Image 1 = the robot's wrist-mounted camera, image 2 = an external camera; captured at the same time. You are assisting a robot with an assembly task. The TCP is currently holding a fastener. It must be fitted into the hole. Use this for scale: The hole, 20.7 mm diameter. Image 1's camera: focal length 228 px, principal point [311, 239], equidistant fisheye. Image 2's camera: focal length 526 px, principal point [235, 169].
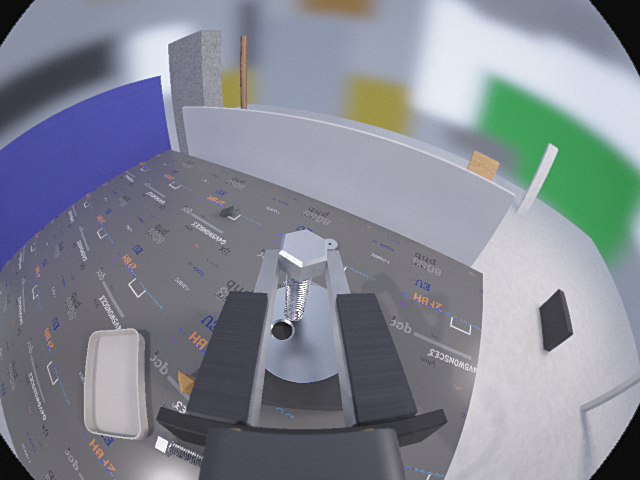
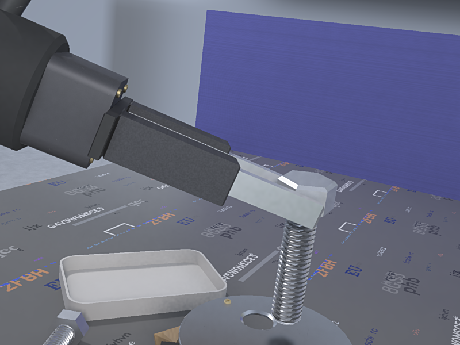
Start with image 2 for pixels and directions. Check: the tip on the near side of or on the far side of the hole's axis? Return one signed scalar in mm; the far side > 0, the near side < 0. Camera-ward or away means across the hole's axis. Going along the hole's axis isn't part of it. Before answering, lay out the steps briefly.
Image 2: tip at [285, 316], hole at [258, 319]
Image 1: tip at [293, 312], hole at [282, 329]
Let g be the gap along the axis, d the offset away from image 2's camera, and s the offset to the right in image 2
s ≈ 17.2 mm
In image 2 it looks 4.5 mm out along the axis: 0.87 g + 0.49 d - 0.01 s = 4.5
In image 1 it looks 12.7 mm across the axis (right is positive): -0.93 d + 0.36 s = 12.7
Solving: g = 9.3 mm, d = -7.0 mm
Answer: -7.0

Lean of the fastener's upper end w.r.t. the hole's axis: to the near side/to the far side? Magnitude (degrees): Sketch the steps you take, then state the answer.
If it were straight, the fastener would be seen about 61° from end-on
It's seen about 58° from end-on
Its upper end leans 61 - 58 = 3° to the near side, so its tip points to the far side
Answer: Near side, 3°

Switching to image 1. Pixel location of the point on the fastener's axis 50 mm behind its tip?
[298, 283]

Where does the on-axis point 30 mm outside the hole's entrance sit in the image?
[280, 316]

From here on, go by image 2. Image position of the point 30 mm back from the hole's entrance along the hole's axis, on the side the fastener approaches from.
[264, 278]

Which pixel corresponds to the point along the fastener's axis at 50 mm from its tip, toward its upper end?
[296, 247]

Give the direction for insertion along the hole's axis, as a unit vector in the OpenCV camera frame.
[-0.12, 0.96, 0.25]

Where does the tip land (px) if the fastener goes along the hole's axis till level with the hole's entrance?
[283, 329]

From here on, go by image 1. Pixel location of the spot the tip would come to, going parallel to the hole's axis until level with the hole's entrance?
[293, 317]

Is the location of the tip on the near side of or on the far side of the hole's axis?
Far side

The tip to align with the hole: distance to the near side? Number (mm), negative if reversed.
+14.3
